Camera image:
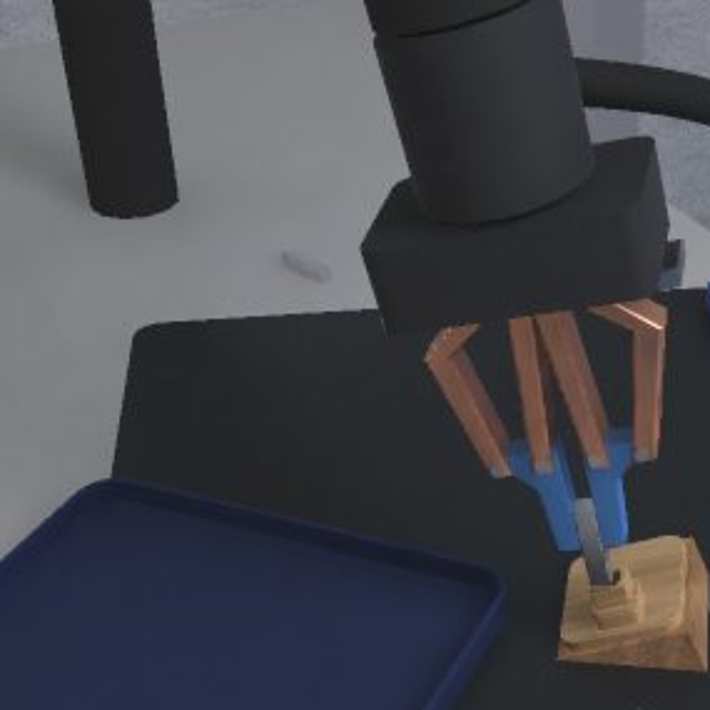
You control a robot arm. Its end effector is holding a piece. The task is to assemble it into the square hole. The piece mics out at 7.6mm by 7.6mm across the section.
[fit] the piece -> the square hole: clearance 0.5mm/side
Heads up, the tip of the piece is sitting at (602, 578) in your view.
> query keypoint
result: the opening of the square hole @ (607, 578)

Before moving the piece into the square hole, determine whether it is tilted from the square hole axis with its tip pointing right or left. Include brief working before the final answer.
Tip at (602, 578)
30 mm back along its center line: (584, 507)
If it were straight, that would be at (573, 509)
The difference has a component of 11.4 px right
At about 3.02 px/mm, that's 11.4 / 3.02 = 3.8 mm
Its tail end leans asin(3.8 / 30) = 7° that way, so its tip points left
So: Left
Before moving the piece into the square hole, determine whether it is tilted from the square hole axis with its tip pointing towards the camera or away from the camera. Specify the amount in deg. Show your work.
If it were straight, the piece would be seen about 56° from end-on
It's seen about 54° from end-on
Its tail end leans 56 - 54 = 2° towards the camera, so its tip points away from the camera
So: Away, 2°
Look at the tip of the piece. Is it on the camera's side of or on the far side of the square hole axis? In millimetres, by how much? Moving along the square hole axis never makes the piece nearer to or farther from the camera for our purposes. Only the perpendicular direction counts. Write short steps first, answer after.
Tip at (602, 578), square hole at (607, 578)
Gap along the axis ≈ 3.2 mm
Pushed straight in, it lands at (605, 585)
Its miss has a component of 4.9 px towards the camera
Scale that way ≈ 1.63 px/mm
Offset = 4.9 / 1.63 = 3.0 mm
So: Camera's side, 3.0 mm
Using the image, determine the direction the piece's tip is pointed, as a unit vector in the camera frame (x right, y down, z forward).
[0.24, 0.78, 0.58]
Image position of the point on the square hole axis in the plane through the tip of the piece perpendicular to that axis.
(604, 571)
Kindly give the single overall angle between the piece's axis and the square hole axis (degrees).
7°
